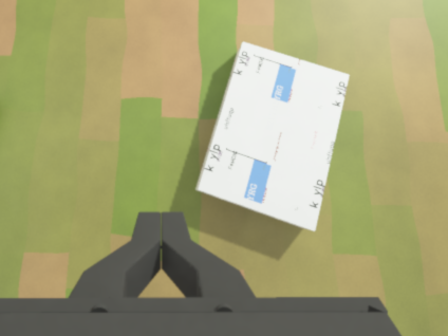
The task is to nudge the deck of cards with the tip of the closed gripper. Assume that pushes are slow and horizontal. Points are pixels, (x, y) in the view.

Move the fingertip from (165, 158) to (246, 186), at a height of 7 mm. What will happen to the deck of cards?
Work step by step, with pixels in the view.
In the view, it goes mostly right.
The center of mass is at (272, 132).
The push's line passes below the center of mass.
Pushing right, below the center of mass, turns it counterclockwise.
Answer: It slides, and turns counterclockwise by about 35° (seen from above).
